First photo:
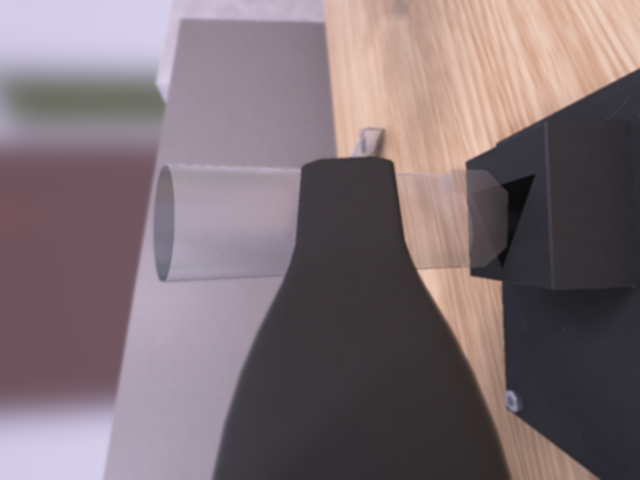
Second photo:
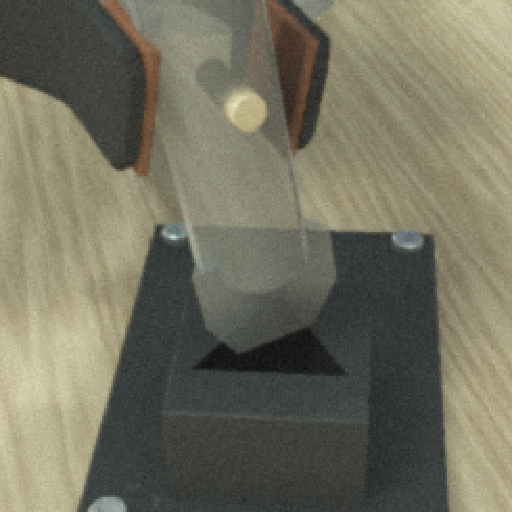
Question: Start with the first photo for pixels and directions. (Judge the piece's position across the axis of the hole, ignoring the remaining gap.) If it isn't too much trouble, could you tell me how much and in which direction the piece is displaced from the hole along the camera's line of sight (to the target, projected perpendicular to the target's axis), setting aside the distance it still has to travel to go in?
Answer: 1.1 mm toward the camera
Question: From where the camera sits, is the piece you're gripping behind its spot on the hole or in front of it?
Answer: In front
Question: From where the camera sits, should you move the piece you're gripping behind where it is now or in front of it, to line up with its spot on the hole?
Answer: Behind
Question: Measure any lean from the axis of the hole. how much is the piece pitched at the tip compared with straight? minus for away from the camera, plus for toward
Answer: -10°
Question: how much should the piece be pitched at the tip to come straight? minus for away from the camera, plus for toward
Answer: +10°
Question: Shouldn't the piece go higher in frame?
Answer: Yes
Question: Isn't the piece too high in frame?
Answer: No
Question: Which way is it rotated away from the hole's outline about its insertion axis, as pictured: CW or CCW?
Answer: CCW
